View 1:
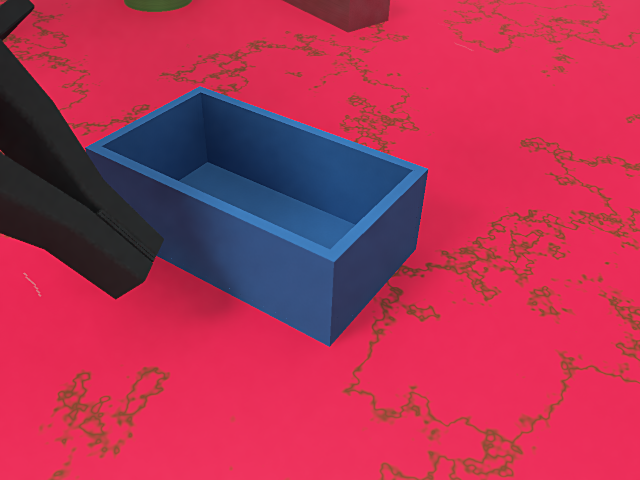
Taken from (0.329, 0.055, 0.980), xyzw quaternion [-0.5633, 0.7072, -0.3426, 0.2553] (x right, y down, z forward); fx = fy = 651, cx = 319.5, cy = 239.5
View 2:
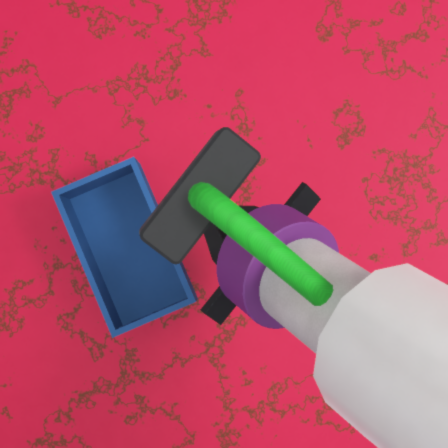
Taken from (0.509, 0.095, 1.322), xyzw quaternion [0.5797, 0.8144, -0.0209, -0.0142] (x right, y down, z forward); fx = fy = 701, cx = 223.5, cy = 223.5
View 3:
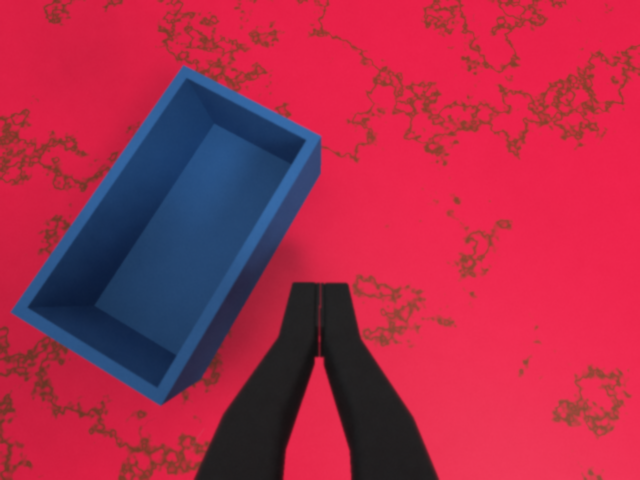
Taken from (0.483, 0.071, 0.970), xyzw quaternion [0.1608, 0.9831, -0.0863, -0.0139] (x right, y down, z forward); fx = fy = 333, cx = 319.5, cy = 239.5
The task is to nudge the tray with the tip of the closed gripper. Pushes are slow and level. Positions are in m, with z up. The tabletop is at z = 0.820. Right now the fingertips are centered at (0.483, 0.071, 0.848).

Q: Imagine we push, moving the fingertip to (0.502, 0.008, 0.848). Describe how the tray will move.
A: It slides, and turns counterclockwise by about 35° (seen from above).

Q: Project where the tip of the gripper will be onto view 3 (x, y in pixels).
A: (221, 159)

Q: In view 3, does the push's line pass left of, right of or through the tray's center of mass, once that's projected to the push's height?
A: Right of it
